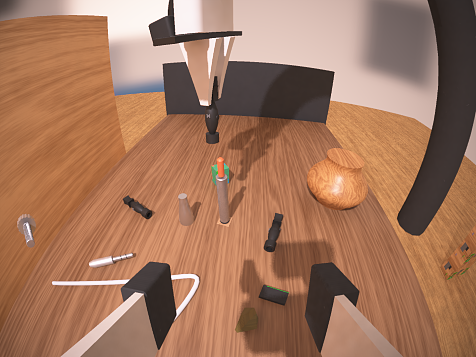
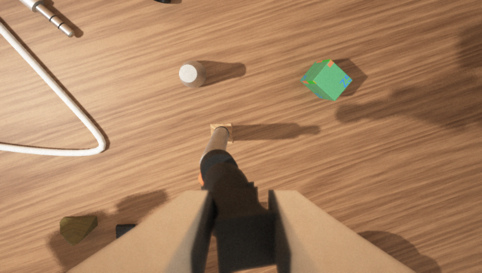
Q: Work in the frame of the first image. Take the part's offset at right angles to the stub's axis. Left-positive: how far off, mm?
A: 7 mm
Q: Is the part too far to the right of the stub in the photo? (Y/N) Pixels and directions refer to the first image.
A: N
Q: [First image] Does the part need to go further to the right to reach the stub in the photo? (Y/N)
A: Y
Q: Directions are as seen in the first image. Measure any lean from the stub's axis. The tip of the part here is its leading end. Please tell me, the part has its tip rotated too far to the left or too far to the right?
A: Too far to the left.
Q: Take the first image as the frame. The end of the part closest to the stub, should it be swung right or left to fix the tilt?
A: It should be swung right.
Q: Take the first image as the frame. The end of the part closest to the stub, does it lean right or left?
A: It leans left.
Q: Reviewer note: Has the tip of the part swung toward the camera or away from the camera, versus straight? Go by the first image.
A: The tip has swung 11° toward the camera.
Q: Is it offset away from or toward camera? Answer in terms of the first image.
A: Away
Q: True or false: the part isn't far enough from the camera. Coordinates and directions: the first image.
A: False
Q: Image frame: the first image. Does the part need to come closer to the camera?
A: Yes.
